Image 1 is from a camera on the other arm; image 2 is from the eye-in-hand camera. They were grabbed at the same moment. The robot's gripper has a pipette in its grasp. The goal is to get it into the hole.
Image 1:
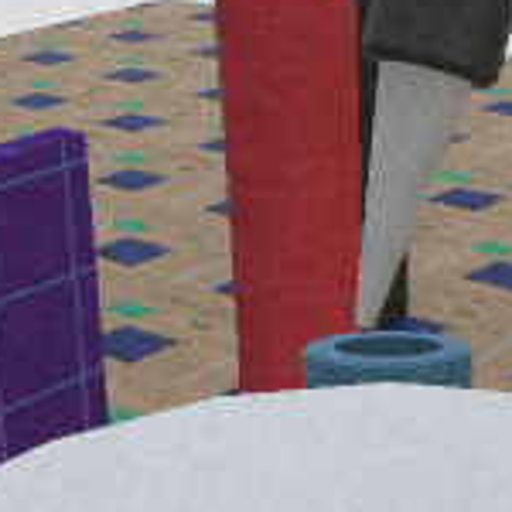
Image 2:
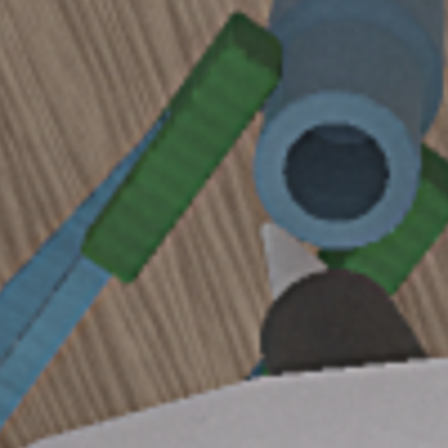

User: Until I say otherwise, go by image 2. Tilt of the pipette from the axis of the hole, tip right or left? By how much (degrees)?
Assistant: 16.8° left

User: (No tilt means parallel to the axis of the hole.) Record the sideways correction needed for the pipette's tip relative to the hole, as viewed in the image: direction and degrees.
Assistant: Right, 16.8°

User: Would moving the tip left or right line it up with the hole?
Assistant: Right

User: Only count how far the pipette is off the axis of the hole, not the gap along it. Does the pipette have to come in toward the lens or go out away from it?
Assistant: in
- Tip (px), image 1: (363, 327)
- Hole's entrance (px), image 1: (387, 346)
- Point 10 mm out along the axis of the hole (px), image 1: (387, 249)
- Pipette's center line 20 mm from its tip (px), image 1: (413, 127)
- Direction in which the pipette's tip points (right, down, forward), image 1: [-0.25, 0.97, 0.09]
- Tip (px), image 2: (270, 230)
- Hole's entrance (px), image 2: (336, 172)
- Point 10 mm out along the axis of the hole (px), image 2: (331, 206)
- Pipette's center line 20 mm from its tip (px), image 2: (314, 308)
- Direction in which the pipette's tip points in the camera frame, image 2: [-0.29, -0.46, 0.84]
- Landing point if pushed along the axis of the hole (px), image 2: (273, 218)
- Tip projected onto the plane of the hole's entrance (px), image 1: (363, 362)
